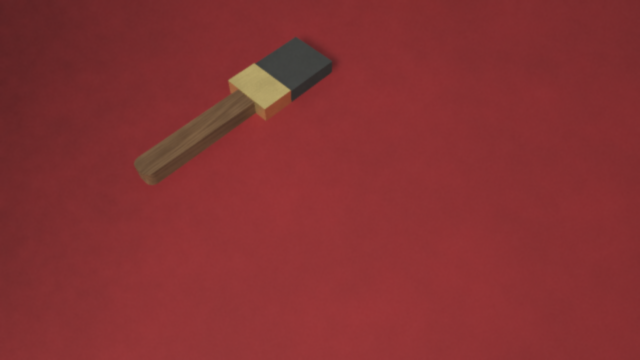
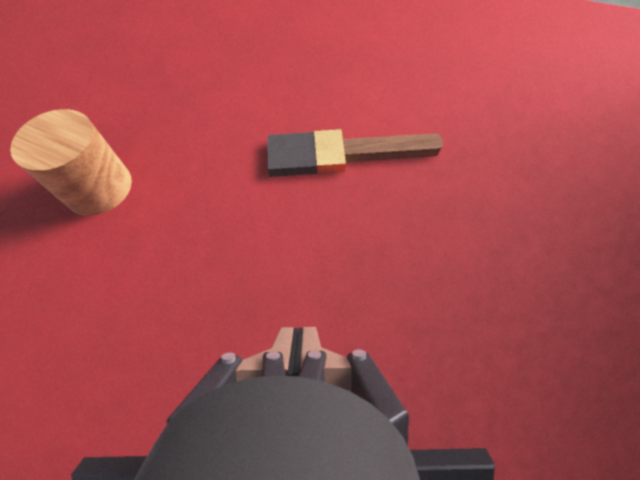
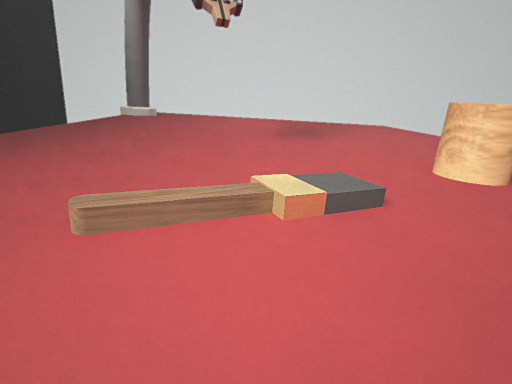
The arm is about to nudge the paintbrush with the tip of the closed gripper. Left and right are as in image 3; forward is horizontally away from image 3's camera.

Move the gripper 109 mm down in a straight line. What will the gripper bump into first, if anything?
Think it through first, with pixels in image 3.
Path of the gripper's tip: (222, 23) to (220, 126)
Height above the table: 133 mm to 25 mm
Nothing is in the way.
Answer: Nothing
